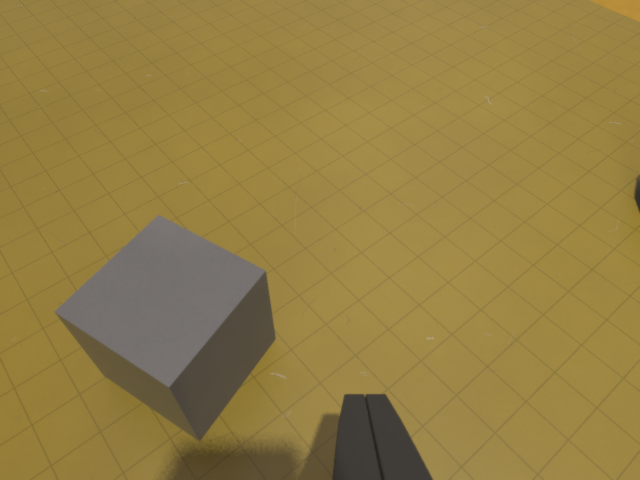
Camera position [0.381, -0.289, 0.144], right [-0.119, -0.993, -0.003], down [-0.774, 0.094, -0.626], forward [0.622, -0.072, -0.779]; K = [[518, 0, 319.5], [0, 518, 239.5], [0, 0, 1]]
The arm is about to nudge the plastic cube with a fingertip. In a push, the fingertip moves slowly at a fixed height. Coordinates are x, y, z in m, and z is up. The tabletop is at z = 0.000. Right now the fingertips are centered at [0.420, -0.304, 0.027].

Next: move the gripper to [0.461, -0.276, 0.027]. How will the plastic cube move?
It slides, and turns counterclockwise by about 25° (seen from above).
